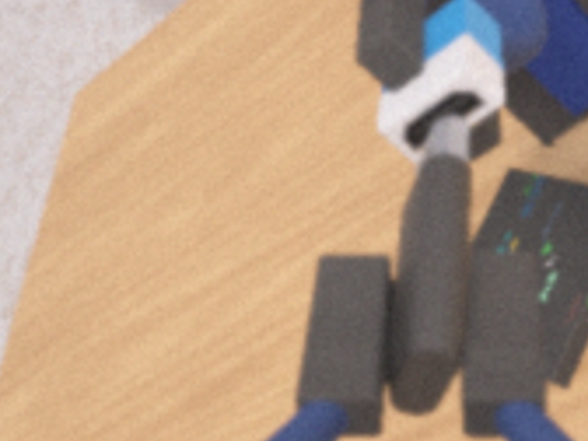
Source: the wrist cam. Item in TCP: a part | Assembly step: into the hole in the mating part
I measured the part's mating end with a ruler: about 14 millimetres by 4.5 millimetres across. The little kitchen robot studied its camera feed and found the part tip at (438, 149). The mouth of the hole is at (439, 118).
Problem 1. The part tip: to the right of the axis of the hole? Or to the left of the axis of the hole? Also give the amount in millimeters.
0.0 mm

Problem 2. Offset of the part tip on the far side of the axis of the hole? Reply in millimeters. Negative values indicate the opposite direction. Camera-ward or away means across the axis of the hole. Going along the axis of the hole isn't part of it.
0.0

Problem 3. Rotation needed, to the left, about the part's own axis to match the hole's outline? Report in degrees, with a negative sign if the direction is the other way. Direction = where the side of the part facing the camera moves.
-30.7

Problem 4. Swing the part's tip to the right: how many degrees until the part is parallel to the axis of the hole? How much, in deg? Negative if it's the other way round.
-1.4

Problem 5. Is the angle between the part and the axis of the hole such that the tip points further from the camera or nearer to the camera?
nearer
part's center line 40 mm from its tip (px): (424, 371)
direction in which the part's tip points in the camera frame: [0.08, -0.64, 0.76]
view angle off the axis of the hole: 35.3 deg
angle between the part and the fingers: 4.6 deg
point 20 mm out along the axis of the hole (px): (437, 200)
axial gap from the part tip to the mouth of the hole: 7.9 mm
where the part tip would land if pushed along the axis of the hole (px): (439, 118)
